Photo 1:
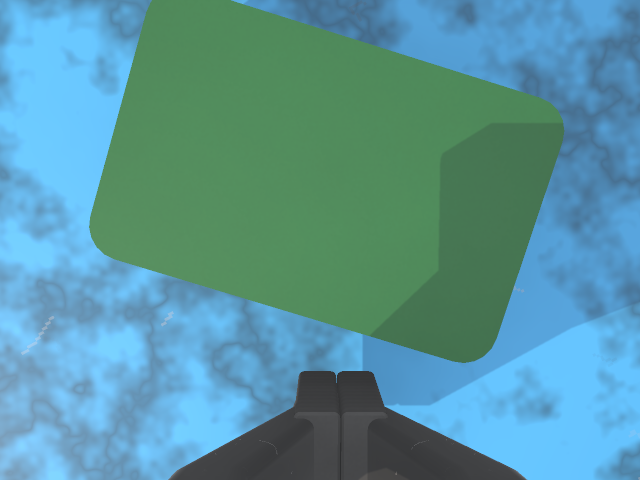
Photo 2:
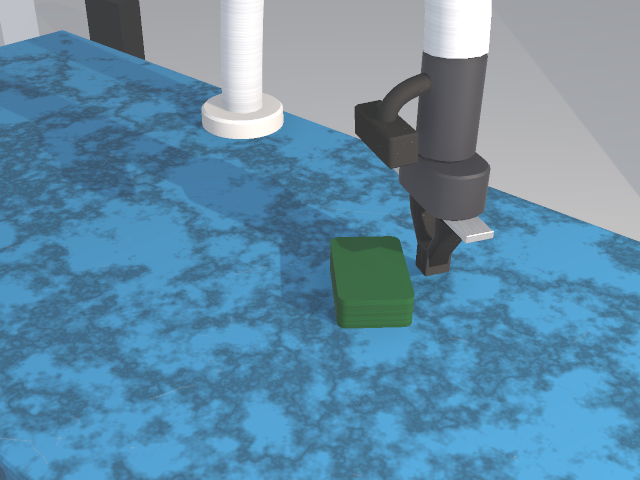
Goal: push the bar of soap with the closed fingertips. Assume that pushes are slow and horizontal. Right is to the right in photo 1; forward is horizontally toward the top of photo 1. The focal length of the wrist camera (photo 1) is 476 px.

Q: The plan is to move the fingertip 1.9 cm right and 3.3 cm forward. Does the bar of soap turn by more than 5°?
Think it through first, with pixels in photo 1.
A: The push goes from (336, 415) to (415, 281).
In photo 1, it goes mostly up.
The center of mass is at (324, 182).
The push's line passes right of the center of mass.
Pushing up, right of the center of mass, turns it counterclockwise.
Answer: Yes.

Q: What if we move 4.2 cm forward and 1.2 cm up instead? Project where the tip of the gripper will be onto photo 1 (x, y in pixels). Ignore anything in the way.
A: (338, 247)

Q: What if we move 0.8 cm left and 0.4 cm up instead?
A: (303, 421)

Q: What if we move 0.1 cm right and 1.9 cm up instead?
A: (343, 455)
